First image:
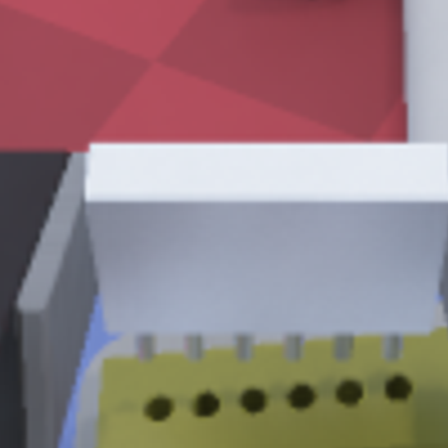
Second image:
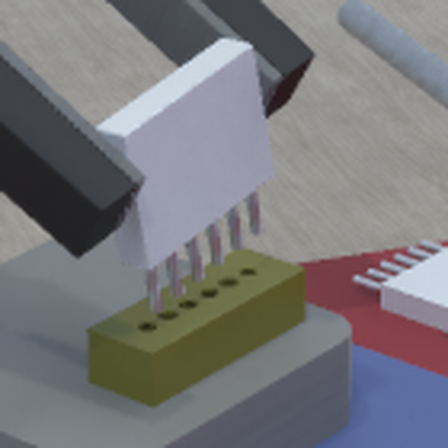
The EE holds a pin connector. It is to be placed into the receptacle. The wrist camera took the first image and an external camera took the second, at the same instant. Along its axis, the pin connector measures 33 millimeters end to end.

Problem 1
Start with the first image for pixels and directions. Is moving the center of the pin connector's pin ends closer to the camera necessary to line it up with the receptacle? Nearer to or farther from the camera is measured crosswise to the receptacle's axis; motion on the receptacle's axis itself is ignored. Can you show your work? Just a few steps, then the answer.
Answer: The first image: leading end at (268, 352), receptacle at (277, 397)
The second image: leading end at (208, 270), receptacle at (198, 298)
Let g be the gap along the axis, d the offset away from the first image's camera, and s the offset to the right in the first image
s ≈ 0.6 mm
In the first image it looks 4.6 mm out along the axis: 0.51 g + 0.86 d = 4.6
In the second image it looks 4.4 mm out along the axis: 0.9 g - 0.18 d - 0.4 s = 4.4
Solving: g = 5.6 mm, d = 2.0 mm
=> yes

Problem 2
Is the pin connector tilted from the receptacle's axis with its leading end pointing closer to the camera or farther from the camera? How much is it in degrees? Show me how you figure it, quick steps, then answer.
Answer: Leading end at (268, 352)
30 mm back along its center line: (268, 191)
If it were straight, that would be at (212, 179)
The difference has a component of 25.7 px closer to the camera
At about 8.92 px/mm, that's 25.7 / 8.92 = 2.9 mm
Its top leans asin(2.9 / 30) = 6° that way, so its leading end points farther from the camera
=> 6° farther

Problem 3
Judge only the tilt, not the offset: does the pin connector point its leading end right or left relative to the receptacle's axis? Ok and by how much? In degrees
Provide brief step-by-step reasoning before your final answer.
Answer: Leading end at (268, 352)
30 mm back along its center line: (268, 191)
If it were straight, that would be at (212, 179)
The difference has a component of 49.4 px right
At about 11.32 px/mm, that's 49.4 / 11.32 = 4.4 mm
Its top leans asin(4.4 / 30) = 8° that way, so its leading end points left
=> 8° left

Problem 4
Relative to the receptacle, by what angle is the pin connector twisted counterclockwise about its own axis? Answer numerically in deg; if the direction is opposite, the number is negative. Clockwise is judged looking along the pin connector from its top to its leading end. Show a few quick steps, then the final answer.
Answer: Across its leading end, its midline runs from (139, 352) to (398, 352)
Matched to the receptacle, that would run from (139, 353) to (398, 352)
So it's rolled about 0°
=> 0

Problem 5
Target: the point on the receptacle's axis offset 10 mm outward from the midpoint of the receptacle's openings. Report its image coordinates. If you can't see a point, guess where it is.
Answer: (260, 348)

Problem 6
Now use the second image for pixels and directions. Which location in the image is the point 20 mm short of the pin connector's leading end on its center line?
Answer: (188, 160)

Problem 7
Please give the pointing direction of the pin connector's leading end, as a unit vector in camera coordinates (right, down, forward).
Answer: [0.19, 0.90, 0.40]

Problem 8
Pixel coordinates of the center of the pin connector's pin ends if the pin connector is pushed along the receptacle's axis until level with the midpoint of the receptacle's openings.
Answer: (208, 301)

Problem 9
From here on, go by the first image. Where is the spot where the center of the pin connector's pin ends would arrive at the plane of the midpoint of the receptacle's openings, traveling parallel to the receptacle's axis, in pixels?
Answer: (277, 379)

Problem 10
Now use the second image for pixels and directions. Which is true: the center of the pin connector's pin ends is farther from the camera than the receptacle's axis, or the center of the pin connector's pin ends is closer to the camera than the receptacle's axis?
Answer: closer
